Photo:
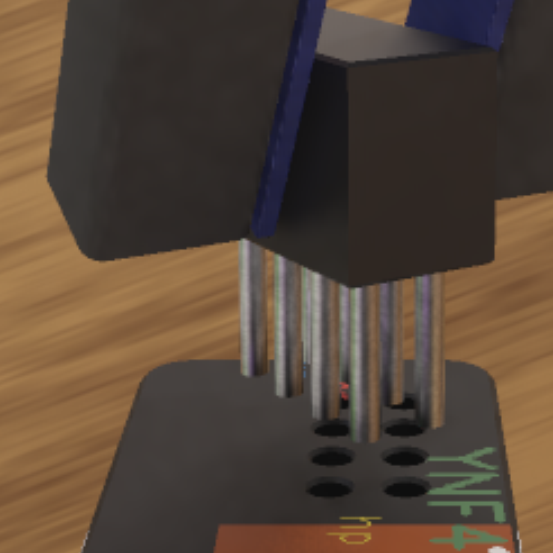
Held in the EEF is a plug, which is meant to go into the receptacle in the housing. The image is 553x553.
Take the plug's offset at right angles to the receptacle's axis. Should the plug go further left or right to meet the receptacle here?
right

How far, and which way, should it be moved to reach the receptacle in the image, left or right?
2.1 mm right

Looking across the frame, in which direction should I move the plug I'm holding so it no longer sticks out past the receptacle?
To the right.

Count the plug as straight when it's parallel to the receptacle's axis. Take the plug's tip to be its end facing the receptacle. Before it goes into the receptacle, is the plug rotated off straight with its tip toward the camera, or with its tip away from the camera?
It's rotated with its tip toward the camera.

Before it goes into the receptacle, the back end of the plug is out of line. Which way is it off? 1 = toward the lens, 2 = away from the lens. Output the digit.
2

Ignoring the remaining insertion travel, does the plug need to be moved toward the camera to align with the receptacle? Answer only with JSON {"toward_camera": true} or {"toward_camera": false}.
{"toward_camera": false}

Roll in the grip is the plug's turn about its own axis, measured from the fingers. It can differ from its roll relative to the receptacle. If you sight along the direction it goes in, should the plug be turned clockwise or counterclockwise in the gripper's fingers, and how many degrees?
Clockwise, 5 degrees

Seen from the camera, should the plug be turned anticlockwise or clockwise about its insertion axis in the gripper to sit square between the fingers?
Clockwise

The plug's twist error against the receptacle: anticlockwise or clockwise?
The twist error is anticlockwise.
